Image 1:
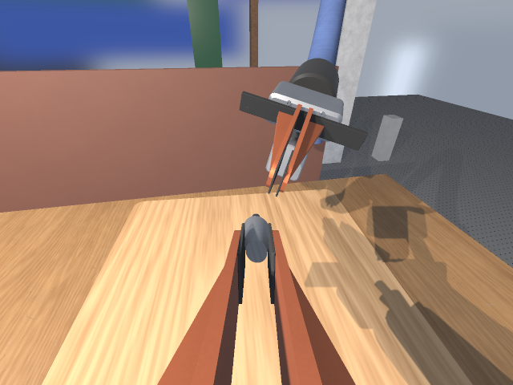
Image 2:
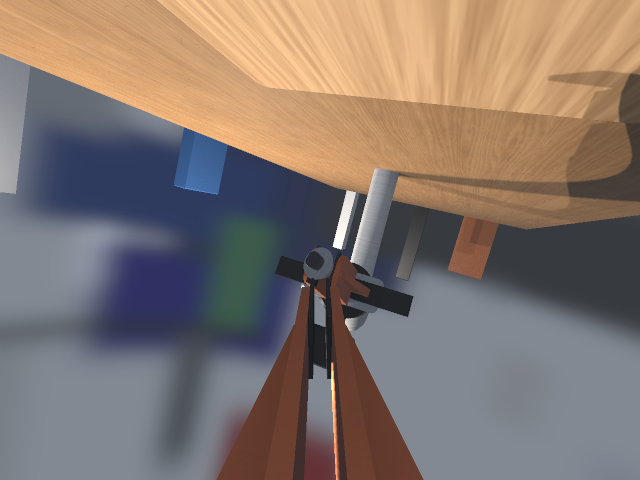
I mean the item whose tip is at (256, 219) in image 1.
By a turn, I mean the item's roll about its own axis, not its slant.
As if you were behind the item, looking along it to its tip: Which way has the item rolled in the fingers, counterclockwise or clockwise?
Counterclockwise

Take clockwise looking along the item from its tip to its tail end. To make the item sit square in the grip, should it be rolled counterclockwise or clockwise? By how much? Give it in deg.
16° counterclockwise

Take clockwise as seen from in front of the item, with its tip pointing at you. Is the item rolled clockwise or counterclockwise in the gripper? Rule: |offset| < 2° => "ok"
Clockwise
